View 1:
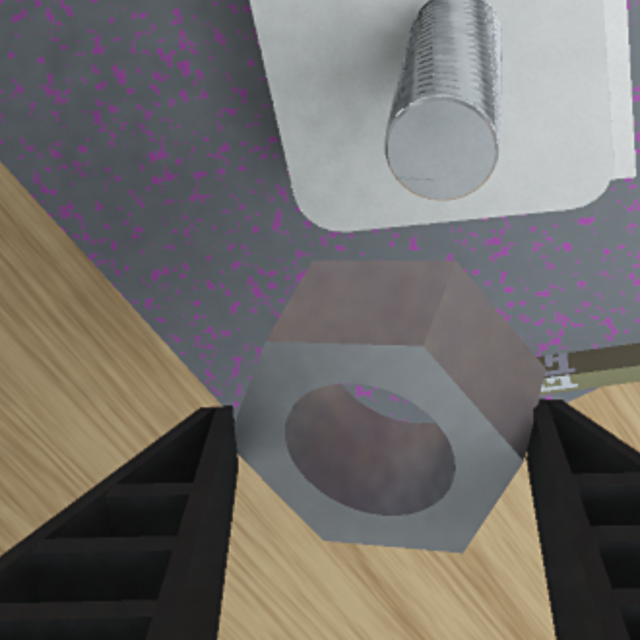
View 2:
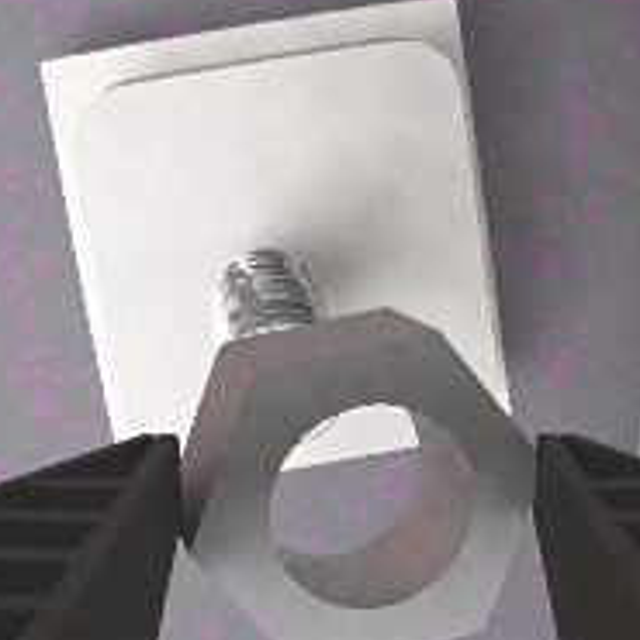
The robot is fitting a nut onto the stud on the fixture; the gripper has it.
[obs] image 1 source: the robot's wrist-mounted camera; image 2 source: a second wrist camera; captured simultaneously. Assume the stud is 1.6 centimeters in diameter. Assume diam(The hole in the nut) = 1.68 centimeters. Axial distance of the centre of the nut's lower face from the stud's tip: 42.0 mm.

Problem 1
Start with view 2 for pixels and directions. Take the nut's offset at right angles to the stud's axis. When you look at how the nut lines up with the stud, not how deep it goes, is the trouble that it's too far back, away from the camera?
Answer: No
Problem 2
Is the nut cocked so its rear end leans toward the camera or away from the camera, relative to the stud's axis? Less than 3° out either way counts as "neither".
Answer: neither
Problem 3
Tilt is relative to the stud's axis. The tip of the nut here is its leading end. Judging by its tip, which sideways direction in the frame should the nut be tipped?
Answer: Right
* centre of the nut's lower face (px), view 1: [405, 362]
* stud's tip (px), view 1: [441, 151]
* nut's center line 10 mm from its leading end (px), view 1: [378, 426]
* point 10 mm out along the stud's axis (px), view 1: [436, 183]
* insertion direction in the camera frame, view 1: [0.10, -0.51, 0.86]
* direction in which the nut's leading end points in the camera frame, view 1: [0.26, -0.56, 0.79]
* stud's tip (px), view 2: [284, 386]
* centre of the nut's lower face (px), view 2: [328, 464]
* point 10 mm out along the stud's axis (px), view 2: [289, 411]
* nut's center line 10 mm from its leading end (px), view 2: [361, 496]
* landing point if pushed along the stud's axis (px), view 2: [295, 344]
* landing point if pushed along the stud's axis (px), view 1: [430, 185]
